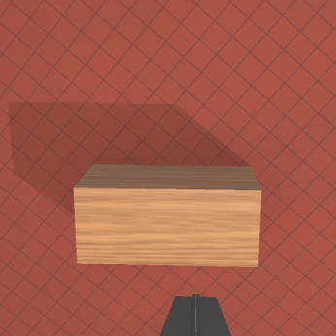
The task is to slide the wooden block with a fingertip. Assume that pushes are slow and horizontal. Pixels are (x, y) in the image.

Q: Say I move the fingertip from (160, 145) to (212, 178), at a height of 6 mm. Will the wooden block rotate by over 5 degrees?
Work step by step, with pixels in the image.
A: In the image, it goes mostly right.
The center of mass is at (169, 212). Projected to the push's height, it's at (171, 202).
The push's line passes above the center of mass.
Pushing right, above the center of mass, turns it clockwise.
Answer: Yes.
